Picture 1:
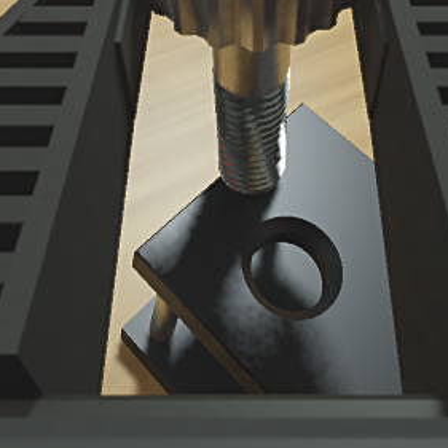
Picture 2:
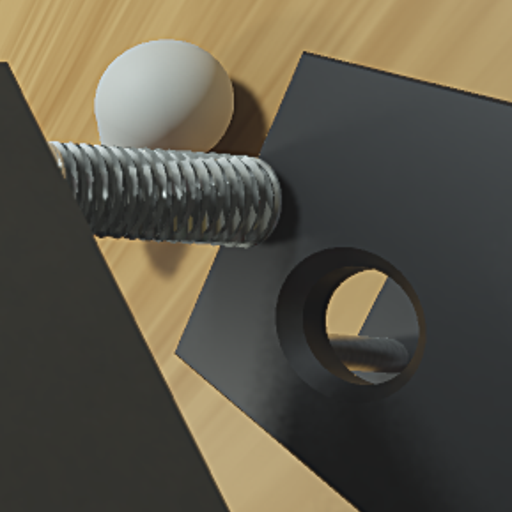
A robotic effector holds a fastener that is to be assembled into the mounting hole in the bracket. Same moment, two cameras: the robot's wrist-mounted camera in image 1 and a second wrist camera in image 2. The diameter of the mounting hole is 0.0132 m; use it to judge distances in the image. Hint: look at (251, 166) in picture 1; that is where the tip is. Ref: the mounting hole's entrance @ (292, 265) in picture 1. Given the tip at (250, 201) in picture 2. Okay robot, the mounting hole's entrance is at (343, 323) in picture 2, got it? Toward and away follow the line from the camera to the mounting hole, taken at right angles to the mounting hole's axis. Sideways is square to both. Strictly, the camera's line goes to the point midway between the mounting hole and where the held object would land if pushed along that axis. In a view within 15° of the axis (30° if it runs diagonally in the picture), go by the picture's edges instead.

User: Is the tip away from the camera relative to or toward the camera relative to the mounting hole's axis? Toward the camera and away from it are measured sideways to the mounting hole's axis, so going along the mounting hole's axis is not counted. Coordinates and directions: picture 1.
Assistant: Away
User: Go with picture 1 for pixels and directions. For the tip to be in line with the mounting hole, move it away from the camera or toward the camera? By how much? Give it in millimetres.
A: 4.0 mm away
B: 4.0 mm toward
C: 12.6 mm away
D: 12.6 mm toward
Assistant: D
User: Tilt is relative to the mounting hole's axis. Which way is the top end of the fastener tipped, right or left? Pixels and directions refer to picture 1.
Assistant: It's tipped left.
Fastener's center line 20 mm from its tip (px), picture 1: (251, 98)
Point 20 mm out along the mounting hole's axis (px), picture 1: (324, 205)
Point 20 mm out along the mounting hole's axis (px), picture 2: (203, 309)
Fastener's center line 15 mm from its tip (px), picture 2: (142, 194)
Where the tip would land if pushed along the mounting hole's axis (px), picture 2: (257, 203)
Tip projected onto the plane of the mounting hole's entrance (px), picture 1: (250, 170)
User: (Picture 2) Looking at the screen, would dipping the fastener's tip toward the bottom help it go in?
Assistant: Yes
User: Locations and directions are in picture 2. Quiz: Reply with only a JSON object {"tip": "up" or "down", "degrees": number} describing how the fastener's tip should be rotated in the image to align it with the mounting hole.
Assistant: {"tip": "down", "degrees": 4}
